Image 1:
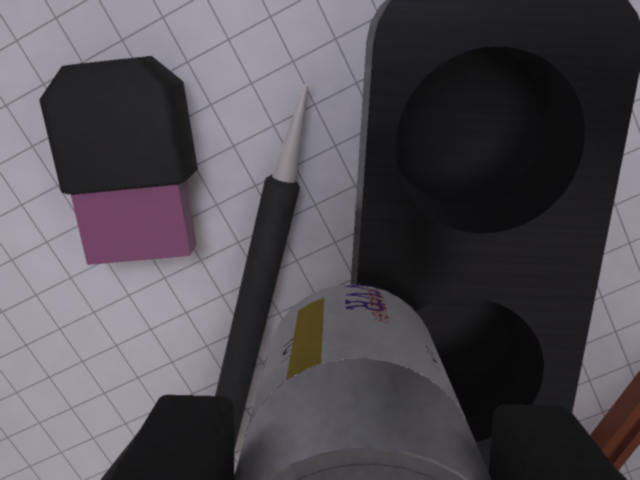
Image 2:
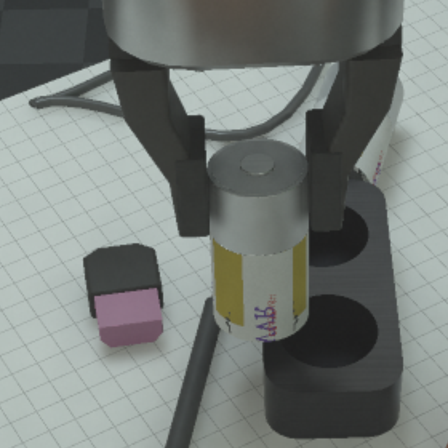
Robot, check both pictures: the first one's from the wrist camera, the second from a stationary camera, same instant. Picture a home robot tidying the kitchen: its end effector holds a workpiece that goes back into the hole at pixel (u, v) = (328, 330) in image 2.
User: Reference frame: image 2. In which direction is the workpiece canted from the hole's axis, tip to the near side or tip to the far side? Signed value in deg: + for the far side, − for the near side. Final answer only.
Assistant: -7

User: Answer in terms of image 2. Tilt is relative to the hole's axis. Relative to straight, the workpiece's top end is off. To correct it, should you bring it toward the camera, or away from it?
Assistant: toward

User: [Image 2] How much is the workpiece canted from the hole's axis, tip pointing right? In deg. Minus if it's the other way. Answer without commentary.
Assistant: 1

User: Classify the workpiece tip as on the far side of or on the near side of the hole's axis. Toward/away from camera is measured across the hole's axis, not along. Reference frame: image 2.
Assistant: Far side

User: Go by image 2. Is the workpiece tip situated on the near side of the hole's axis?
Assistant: No
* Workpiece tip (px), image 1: (351, 364)
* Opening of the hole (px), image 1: (459, 373)
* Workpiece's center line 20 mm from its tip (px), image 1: (354, 411)
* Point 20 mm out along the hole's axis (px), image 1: (480, 431)
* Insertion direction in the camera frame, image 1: [0.02, -0.32, 0.95]
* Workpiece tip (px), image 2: (261, 311)
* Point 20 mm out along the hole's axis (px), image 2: (329, 290)
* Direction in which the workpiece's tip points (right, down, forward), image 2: [0.04, 0.75, 0.66]
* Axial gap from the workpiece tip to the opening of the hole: 6.0 mm
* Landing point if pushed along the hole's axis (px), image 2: (261, 323)
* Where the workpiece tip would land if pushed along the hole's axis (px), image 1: (350, 349)
